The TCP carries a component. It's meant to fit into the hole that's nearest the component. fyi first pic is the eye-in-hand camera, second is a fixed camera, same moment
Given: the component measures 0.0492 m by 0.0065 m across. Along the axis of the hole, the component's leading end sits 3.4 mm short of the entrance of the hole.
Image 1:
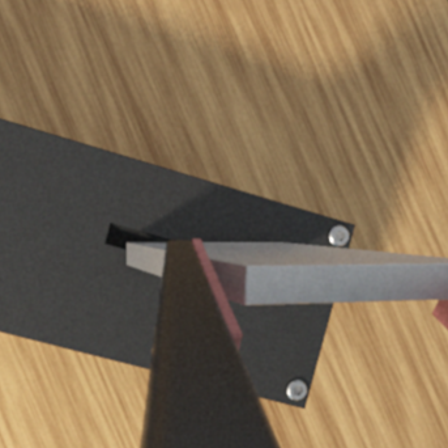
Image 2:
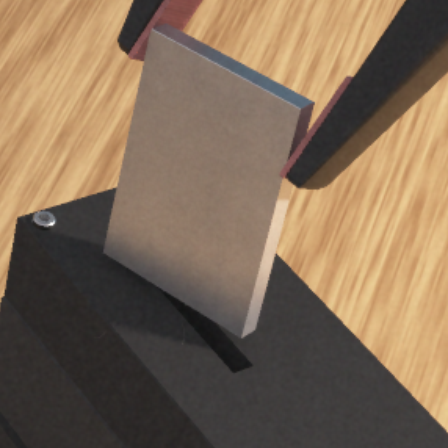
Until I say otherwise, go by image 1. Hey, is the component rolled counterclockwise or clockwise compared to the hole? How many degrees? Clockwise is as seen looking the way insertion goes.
Counterclockwise, 16°
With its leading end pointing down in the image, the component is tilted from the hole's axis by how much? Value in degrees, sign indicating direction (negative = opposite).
-8
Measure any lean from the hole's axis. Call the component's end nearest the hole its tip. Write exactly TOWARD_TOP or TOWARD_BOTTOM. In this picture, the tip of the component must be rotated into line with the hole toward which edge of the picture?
TOWARD_BOTTOM
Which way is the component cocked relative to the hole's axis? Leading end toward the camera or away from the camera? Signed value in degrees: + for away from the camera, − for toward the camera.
-3
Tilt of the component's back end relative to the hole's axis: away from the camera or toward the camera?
Away
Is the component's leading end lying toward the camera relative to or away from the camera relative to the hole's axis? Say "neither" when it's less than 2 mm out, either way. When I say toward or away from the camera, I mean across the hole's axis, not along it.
Away
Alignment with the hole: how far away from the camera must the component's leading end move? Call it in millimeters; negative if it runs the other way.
-6
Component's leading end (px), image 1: [204, 253]
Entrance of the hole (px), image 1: [183, 254]
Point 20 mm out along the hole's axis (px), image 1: [205, 250]
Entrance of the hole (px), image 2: [191, 310]
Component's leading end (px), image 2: [177, 291]
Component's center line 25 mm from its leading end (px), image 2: [195, 215]
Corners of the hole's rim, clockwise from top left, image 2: [131, 257], [151, 251], [253, 365], [233, 373]
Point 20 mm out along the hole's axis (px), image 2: [204, 256]
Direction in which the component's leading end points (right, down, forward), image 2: [-0.16, 0.86, 0.48]
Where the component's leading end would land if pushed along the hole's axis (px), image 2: [175, 300]
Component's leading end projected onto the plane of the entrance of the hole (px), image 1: [200, 253]
